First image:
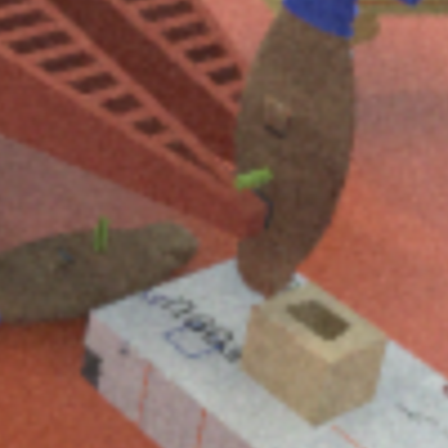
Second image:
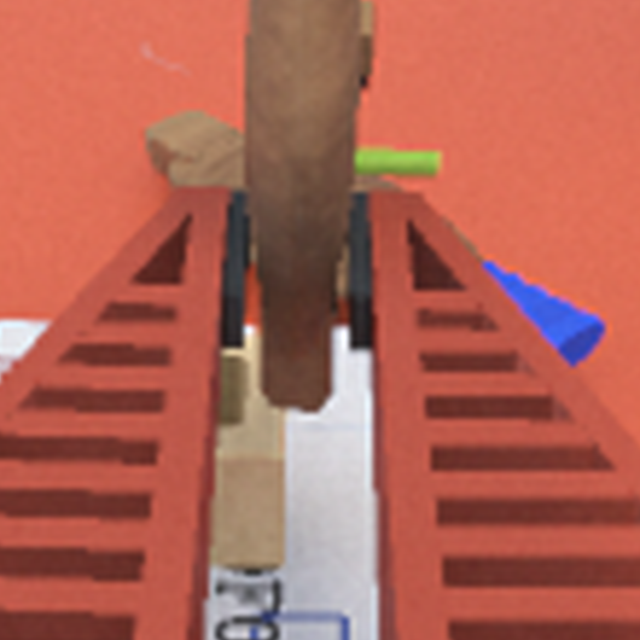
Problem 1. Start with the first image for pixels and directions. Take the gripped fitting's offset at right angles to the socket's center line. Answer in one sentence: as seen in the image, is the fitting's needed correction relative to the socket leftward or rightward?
Its needed correction is rightward.
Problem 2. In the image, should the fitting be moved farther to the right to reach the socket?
Yes
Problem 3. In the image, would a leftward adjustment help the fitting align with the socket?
No
